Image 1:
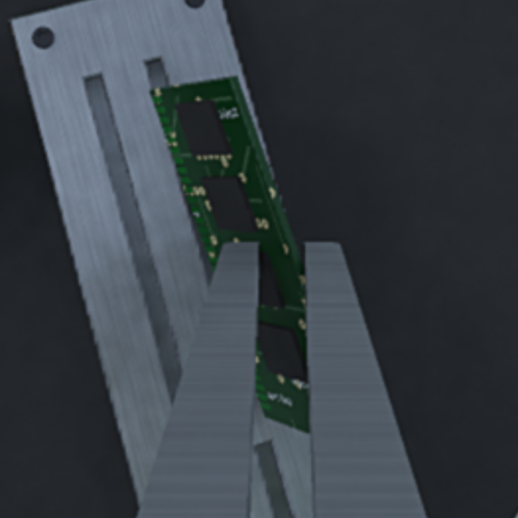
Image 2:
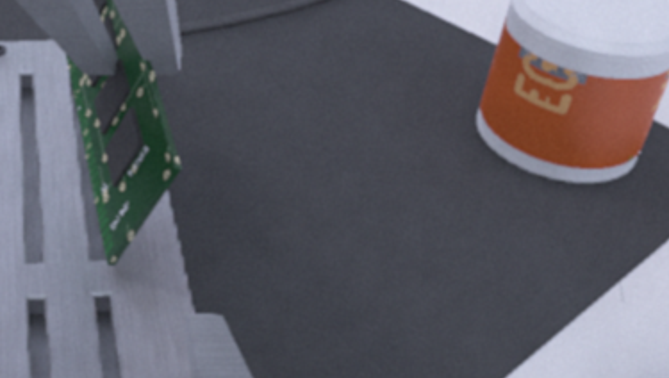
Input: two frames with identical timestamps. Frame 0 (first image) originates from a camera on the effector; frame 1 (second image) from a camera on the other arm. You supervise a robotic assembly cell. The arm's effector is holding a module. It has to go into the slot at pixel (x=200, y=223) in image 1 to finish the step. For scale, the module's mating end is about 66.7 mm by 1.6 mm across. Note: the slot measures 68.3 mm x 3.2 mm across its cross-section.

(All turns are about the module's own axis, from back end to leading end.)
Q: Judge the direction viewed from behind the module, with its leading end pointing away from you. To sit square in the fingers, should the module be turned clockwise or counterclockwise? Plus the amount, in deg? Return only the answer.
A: clockwise, 23 degrees
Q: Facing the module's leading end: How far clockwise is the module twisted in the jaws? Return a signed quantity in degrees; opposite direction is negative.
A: +23
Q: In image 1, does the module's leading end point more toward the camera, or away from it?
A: away
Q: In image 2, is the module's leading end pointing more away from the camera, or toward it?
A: away
